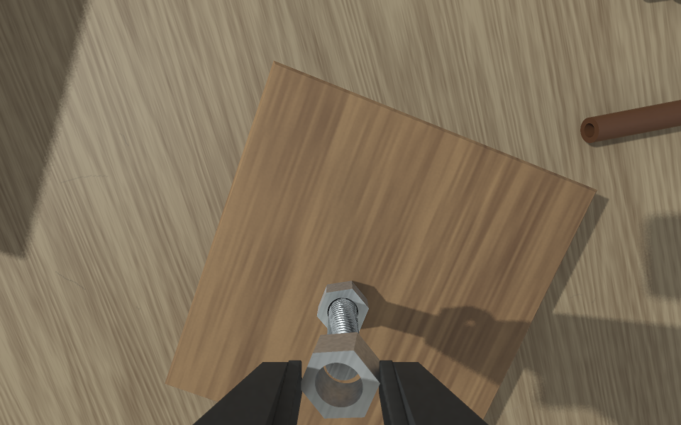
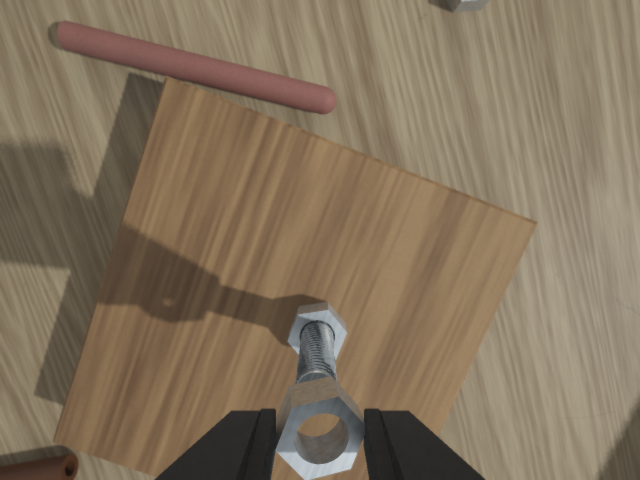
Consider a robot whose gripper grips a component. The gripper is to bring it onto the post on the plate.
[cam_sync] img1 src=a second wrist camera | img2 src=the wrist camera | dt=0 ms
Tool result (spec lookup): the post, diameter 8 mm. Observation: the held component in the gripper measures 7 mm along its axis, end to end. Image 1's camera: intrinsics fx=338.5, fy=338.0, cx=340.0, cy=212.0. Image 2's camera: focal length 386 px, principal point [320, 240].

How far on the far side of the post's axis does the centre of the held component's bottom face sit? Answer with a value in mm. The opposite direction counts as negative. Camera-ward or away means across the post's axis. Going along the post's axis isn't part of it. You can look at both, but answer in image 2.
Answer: 2.3
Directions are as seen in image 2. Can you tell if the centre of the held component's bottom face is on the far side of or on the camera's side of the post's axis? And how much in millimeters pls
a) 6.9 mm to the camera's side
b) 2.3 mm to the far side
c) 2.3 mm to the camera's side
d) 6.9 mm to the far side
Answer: b
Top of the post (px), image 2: [316, 391]
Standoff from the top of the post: 3.3 mm
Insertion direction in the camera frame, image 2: [0.00, -0.15, 0.99]
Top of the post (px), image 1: [343, 364]
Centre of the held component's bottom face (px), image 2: [315, 413]
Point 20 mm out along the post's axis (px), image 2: [314, 473]
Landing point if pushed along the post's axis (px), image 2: [316, 403]
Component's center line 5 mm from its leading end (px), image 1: [340, 378]
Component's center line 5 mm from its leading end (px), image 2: [320, 431]
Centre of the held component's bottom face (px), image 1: [344, 363]
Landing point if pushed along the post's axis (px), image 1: [343, 353]
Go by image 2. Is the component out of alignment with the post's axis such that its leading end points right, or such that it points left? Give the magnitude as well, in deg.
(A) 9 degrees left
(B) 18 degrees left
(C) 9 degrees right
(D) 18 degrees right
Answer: A
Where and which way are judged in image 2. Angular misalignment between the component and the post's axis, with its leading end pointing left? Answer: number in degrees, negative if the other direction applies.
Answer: 9
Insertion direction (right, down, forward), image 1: [0.00, -0.15, 0.99]
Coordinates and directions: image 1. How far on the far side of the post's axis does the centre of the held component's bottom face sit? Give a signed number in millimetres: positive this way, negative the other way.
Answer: -2.3
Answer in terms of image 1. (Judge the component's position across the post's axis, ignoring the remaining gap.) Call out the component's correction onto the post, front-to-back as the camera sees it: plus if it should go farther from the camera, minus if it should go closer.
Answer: +2.3 mm
